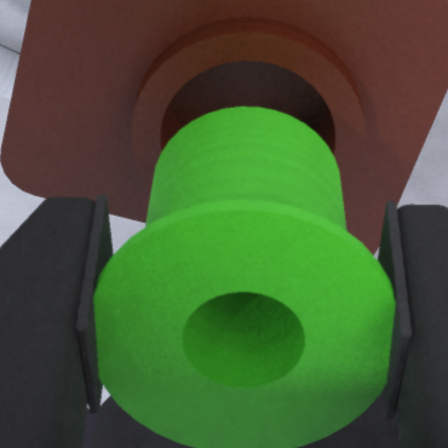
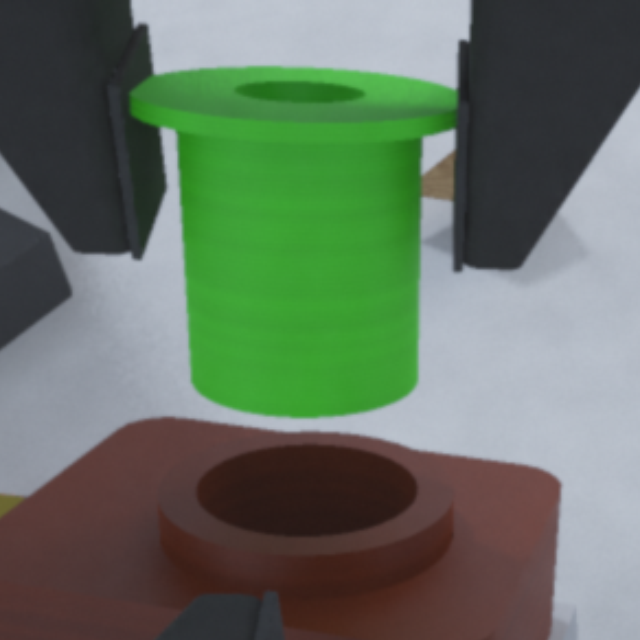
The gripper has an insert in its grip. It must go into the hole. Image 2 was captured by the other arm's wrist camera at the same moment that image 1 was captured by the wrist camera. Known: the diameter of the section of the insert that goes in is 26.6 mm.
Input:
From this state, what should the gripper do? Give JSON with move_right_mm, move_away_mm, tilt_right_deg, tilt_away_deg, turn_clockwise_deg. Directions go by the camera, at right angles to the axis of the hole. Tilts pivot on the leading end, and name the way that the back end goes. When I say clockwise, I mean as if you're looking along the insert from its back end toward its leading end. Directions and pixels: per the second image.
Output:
{"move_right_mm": 0.0, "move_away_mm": -0.1, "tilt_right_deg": 0, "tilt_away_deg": 0, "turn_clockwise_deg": 0}
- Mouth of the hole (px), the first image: (247, 140)
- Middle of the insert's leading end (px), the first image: (246, 189)
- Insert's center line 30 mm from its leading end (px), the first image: (243, 326)
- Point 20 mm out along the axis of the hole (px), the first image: (246, 212)
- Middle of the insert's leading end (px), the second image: (306, 376)
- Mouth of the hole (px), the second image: (308, 487)
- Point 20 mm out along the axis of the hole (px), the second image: (305, 331)
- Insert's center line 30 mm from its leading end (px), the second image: (300, 115)
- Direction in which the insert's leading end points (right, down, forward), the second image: [-0.06, 0.89, 0.44]
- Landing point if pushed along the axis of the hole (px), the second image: (308, 486)
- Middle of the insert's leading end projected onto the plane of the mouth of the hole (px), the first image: (247, 139)
